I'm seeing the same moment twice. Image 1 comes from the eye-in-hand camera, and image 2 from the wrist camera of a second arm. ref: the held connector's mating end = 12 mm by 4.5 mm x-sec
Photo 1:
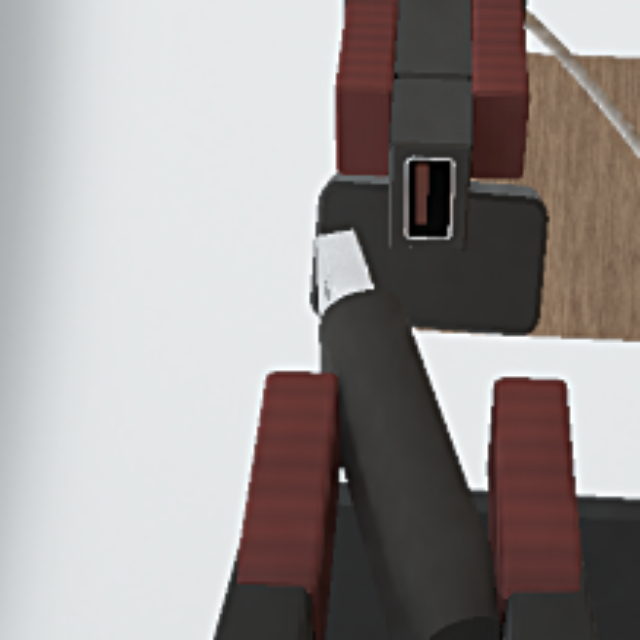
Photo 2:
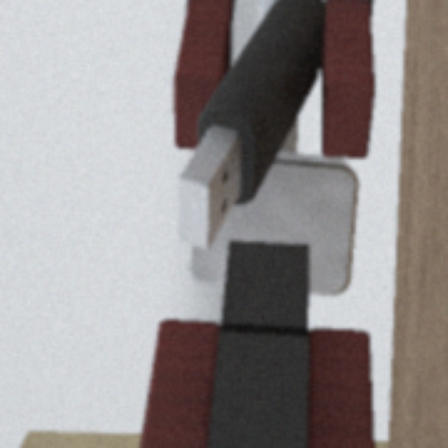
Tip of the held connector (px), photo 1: [336, 269]
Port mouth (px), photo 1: [429, 199]
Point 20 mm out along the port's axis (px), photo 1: [425, 321]
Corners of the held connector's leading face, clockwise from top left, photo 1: [315, 234], [354, 227], [355, 301], [318, 309]
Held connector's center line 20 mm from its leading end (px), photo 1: [378, 404]
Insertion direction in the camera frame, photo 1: [0.00, -0.58, 0.81]
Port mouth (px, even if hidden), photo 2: [267, 289]
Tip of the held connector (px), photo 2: [193, 214]
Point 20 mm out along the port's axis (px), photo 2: [273, 180]
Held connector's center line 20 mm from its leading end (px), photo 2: [246, 125]
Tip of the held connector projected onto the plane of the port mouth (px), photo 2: [184, 281]
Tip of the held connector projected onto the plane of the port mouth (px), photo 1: [343, 200]
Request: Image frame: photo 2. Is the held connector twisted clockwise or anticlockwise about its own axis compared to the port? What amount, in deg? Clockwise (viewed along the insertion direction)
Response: 0.0 deg
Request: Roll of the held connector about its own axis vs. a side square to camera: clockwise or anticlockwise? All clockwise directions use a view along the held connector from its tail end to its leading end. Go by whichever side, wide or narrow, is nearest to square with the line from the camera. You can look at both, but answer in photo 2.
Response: Clockwise
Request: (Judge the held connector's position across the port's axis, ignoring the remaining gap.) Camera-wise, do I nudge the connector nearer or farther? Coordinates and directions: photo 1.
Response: nearer
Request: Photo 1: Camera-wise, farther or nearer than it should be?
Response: Farther
